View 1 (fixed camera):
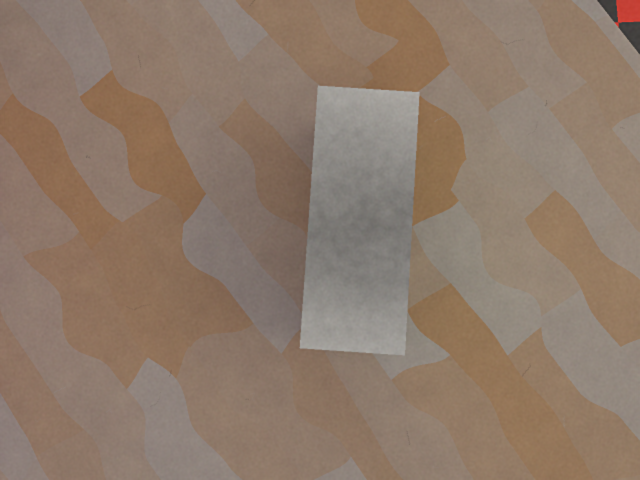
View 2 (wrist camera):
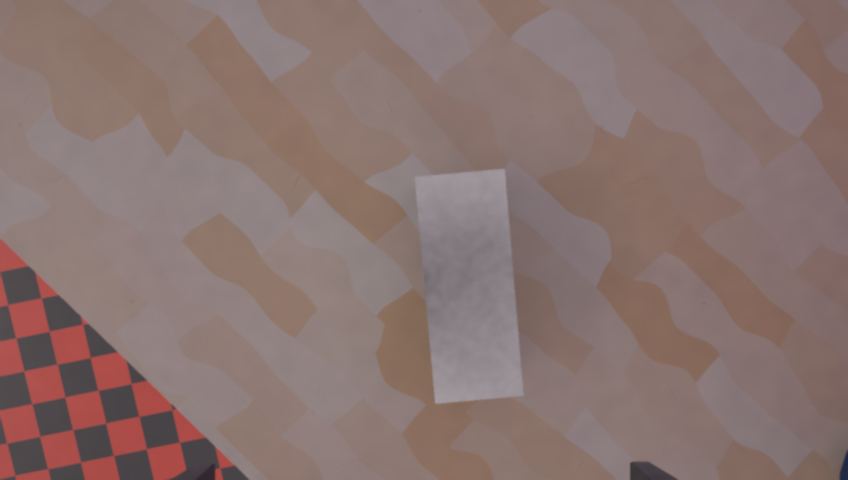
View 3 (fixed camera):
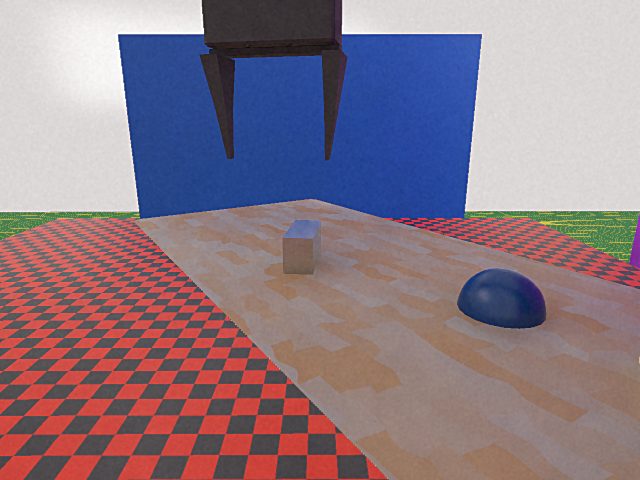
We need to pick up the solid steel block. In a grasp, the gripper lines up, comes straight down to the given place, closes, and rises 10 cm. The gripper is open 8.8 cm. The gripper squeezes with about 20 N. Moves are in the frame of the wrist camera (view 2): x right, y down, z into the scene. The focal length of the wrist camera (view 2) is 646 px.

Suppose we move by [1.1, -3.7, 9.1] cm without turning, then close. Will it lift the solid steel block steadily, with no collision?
Yes

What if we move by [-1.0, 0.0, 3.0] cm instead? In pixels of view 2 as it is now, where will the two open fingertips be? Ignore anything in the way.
[215, 436] and [555, 435]

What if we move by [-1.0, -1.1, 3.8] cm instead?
[222, 385] and [546, 384]
